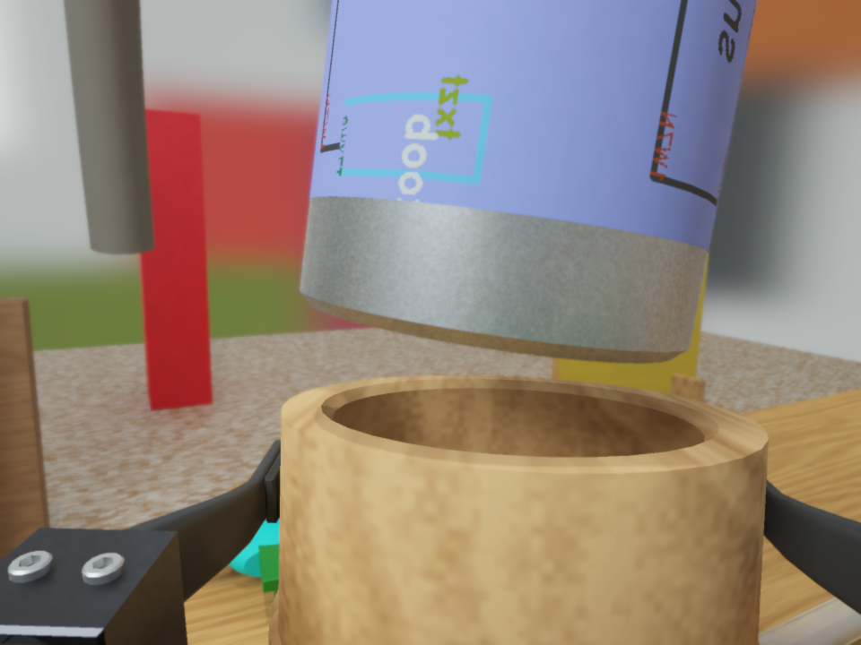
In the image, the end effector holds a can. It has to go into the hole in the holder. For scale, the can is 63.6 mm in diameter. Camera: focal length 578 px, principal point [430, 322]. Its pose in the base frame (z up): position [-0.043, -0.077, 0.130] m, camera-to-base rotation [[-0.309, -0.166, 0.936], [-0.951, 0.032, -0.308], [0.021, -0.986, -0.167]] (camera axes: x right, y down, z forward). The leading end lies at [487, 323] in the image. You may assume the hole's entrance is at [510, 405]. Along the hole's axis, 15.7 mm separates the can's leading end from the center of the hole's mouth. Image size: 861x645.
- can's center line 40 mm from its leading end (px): [523, 83]
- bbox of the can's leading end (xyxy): [312, 296, 672, 363]
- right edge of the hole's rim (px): [694, 414]
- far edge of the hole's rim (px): [508, 380]
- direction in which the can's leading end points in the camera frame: [-0.14, 0.98, 0.11]
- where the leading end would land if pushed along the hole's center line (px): [484, 414]
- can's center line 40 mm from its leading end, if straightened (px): [494, 86]
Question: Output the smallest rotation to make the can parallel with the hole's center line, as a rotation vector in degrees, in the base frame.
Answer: [-5, 6, 1]
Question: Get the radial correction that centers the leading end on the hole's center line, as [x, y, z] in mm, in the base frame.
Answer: [6.9, -8.4, -1.2]
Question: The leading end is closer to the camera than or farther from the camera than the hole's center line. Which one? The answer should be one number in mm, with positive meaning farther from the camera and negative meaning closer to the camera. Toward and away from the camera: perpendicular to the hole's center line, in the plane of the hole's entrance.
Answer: -10
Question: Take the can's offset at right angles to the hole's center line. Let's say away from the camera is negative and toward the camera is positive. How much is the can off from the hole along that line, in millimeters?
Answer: +10 mm
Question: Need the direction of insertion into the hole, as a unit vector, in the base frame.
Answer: [-0.12, 0.04, -0.99]
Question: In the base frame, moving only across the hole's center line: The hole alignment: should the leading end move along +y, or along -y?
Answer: -y
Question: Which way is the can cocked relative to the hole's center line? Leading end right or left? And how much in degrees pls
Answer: left, 7 degrees
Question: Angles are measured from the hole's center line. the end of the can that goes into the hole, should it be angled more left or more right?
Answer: right
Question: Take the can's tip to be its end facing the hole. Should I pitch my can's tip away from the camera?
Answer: No.
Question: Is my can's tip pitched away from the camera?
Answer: Yes.
